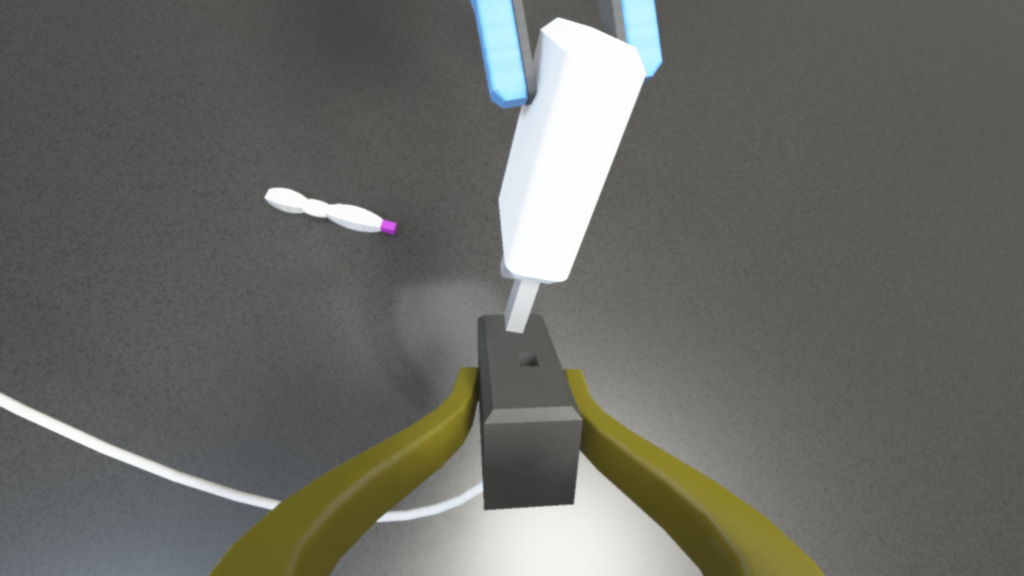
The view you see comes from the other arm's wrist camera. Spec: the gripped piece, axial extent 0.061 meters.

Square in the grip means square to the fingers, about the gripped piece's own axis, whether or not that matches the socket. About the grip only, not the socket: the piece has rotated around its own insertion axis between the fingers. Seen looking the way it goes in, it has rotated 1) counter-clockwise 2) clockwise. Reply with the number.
2
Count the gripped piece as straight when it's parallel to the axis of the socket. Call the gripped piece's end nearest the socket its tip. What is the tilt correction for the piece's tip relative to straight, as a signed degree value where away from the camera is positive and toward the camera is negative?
-14°
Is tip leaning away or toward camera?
away
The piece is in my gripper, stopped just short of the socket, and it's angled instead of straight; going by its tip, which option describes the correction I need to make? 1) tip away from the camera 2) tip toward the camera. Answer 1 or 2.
2
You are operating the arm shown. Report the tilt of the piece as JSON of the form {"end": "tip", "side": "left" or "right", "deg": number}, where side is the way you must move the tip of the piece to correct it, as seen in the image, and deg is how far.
{"end": "tip", "side": "right", "deg": 13}
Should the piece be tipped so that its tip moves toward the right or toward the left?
Its tip should move toward the right.
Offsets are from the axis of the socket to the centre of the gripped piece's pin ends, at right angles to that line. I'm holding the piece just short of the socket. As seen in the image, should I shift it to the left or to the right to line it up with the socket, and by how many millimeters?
To the right, 4 mm
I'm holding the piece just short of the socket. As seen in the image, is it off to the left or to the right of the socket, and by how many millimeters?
To the left, 4 mm
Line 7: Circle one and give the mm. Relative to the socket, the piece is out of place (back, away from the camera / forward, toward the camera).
Forward, toward the camera, 2 mm
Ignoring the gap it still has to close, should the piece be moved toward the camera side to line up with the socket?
No
